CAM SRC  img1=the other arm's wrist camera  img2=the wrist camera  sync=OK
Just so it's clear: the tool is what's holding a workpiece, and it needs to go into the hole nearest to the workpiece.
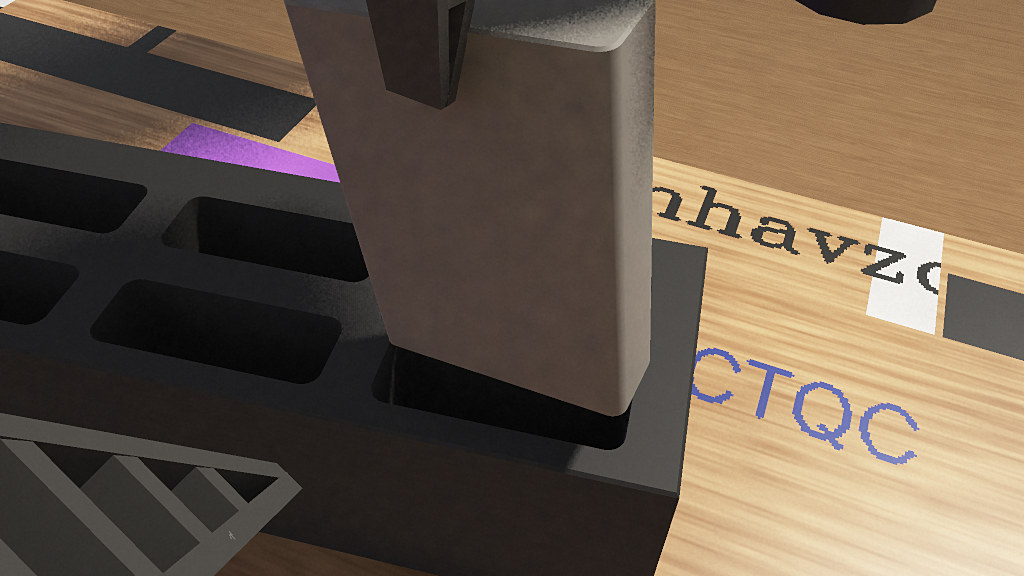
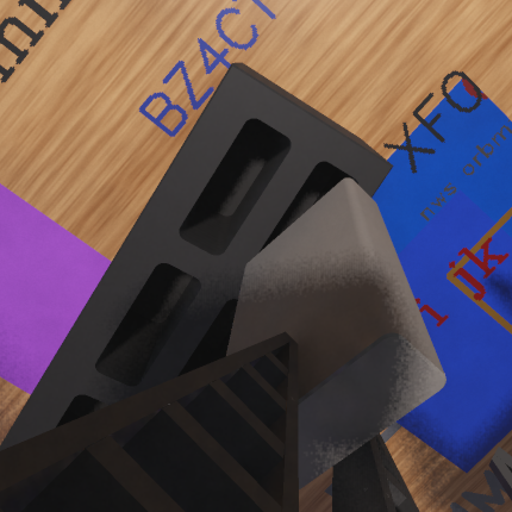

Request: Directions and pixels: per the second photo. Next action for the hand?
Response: Swing the workpiece's tail end 5.4° right and 5.2° closer to the camera, pivoting on its leading end. Roll it 13.0° counterclockwise, as seen from its tail end. Move the workpiece 1.5 mm left and 1.6 mm farther from the camera. Then push it straight in.
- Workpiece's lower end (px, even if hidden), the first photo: (515, 348)
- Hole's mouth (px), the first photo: (502, 388)
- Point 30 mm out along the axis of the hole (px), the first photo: (505, 282)
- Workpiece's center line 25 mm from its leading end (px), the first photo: (499, 249)
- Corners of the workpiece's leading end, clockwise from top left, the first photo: (426, 290), (650, 356), (620, 418), (387, 342)
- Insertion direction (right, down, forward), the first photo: [-0.02, 0.68, 0.73]
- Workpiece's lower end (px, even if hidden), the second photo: (310, 237)
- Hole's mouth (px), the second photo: (303, 228)
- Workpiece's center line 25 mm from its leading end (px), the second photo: (311, 283)
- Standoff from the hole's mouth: 12.7 mm
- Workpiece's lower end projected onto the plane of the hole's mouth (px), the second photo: (306, 223)
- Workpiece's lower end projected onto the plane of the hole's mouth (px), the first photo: (513, 390)

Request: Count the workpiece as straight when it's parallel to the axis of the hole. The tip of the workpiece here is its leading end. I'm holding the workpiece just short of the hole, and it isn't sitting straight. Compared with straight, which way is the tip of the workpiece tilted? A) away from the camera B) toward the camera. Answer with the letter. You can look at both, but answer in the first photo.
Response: B

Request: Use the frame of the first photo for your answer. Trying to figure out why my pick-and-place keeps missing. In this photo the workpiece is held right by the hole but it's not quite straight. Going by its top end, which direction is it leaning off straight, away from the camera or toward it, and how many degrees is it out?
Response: Away from the camera, 1.8°

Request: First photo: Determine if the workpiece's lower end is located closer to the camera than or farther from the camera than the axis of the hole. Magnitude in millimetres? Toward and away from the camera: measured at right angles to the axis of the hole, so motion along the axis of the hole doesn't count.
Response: 0.4 mm closer
